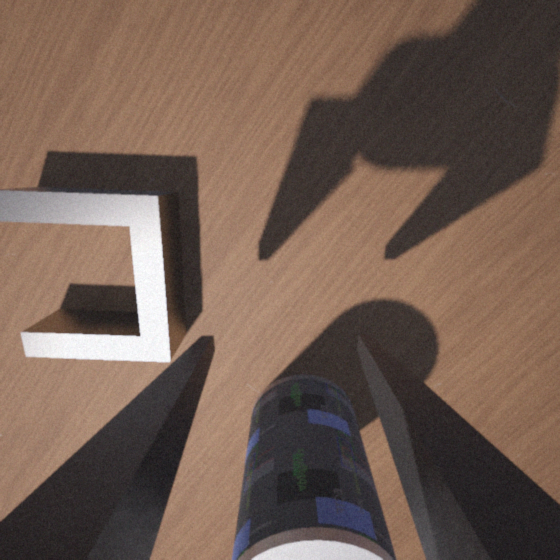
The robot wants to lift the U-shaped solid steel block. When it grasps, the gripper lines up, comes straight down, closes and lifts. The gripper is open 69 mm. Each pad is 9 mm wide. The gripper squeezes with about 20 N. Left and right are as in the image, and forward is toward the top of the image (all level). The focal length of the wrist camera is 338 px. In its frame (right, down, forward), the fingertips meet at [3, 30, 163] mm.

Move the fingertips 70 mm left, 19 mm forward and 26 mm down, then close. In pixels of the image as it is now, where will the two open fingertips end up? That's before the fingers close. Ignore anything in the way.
[92, 286] and [219, 286]

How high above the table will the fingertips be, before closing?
31 mm

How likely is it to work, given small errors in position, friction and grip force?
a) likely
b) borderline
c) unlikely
b

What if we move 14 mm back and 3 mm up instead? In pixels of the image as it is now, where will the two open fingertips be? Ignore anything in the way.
[215, 372] and [357, 371]

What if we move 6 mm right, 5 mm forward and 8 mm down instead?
[228, 325] and [366, 325]

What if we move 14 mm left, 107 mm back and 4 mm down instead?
[202, 500] and [319, 500]

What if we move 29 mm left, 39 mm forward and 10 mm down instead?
[152, 258] and [297, 257]

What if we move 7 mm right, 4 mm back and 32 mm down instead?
[237, 323] and [357, 322]

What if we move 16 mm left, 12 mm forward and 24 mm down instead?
[193, 300] and [320, 300]

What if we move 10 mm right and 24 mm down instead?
[241, 321] and [367, 320]
